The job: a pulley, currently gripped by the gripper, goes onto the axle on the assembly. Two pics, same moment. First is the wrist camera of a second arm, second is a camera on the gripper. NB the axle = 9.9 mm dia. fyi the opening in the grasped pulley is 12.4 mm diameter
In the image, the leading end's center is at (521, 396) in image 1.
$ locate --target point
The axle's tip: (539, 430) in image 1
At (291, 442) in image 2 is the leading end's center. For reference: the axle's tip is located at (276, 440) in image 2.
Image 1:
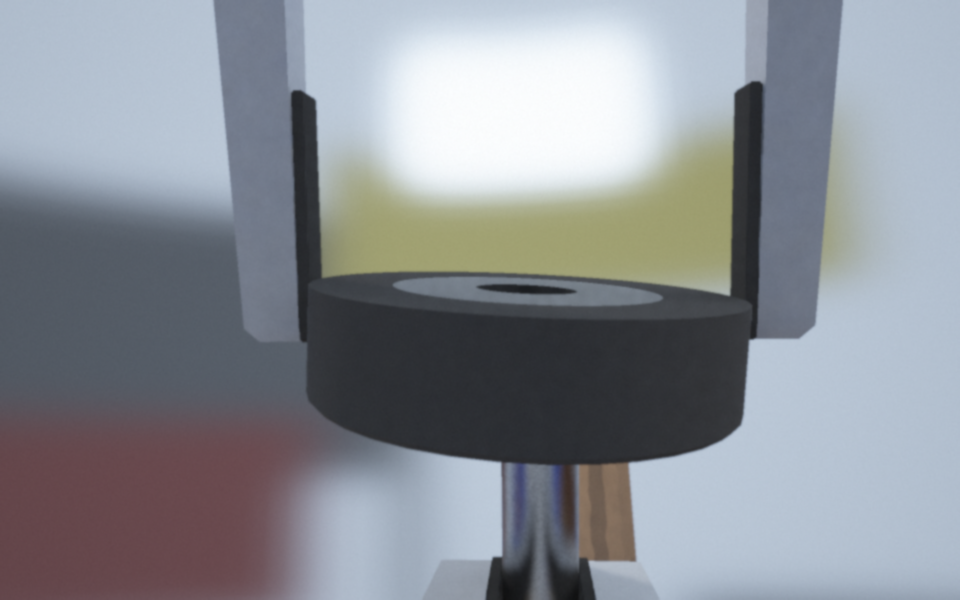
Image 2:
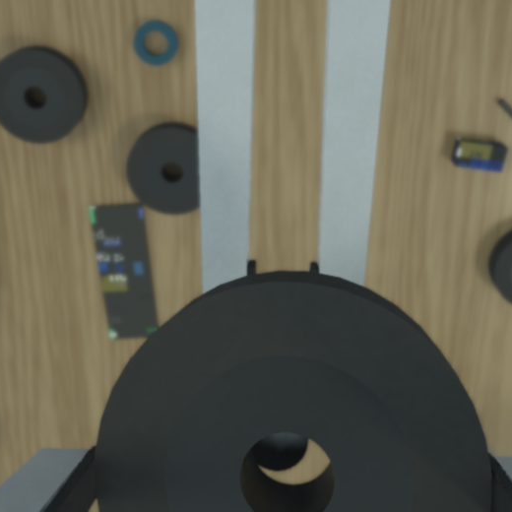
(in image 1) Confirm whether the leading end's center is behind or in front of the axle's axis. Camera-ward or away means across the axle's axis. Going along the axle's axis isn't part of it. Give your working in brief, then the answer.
Image 1: leading end at (521, 396), axle at (539, 430)
Image 2: leading end at (291, 442), axle at (276, 440)
Let g be the gap along the axis, d the offset away from image 1's camera, and s the offset to the right in image 1
s ≈ -2.3 mm
In image 1 it looks 4.2 mm out along the axis: 0.96 g + 0.28 d = 4.2
In image 2 it looks 0.2 mm out along the axis: 0.34 g + 0.94 d + 0.02 s = 0.2
Solving: g = 4.8 mm, d = -1.5 mm
Answer: in front
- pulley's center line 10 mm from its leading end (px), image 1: (525, 316)
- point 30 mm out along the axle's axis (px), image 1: (538, 192)
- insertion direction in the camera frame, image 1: [0.01, 1.00, 0.09]
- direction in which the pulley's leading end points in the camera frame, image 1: [-0.04, 0.99, 0.10]
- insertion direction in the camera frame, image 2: [0.06, -0.03, 1.00]
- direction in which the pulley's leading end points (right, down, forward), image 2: [0.11, -0.03, 0.99]
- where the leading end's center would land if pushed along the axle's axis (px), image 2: (291, 431)
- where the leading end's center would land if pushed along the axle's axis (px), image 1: (521, 434)
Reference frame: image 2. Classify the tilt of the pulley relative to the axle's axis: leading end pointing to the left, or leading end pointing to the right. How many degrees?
right, 3°
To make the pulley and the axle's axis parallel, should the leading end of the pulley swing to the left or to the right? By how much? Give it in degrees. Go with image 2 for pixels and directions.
left, 3°
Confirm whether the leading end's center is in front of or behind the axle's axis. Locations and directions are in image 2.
in front
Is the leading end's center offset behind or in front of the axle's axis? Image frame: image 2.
in front
